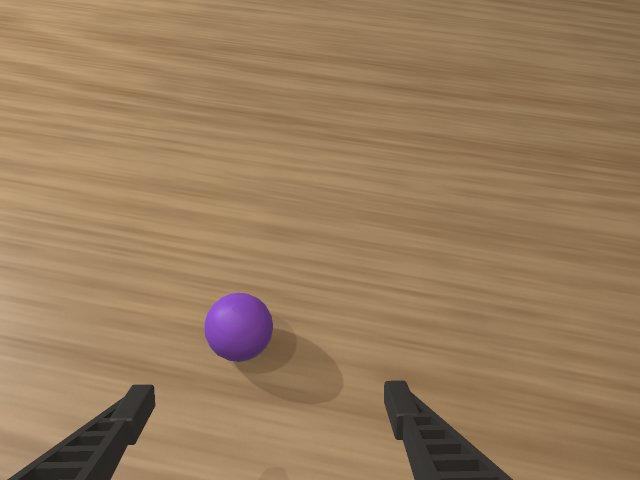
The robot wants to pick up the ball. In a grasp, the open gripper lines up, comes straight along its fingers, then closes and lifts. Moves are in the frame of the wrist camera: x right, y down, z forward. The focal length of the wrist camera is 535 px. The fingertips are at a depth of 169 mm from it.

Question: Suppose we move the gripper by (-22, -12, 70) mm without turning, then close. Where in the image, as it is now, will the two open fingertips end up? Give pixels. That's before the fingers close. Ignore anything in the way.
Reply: (155, 321) and (317, 320)

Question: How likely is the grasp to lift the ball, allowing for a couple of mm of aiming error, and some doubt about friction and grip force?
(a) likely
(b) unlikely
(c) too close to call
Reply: a

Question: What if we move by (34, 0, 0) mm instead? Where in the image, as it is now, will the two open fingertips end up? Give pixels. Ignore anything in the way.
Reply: (263, 395) and (490, 392)

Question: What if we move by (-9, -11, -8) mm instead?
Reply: (118, 367) and (358, 364)

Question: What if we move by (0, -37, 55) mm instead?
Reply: (196, 267) and (368, 266)

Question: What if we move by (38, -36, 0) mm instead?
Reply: (275, 281) and (501, 279)

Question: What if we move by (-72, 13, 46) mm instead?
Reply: (9, 395) and (191, 392)

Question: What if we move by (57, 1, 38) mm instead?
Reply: (333, 370) and (518, 367)

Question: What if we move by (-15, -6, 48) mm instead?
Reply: (153, 345) and (332, 343)
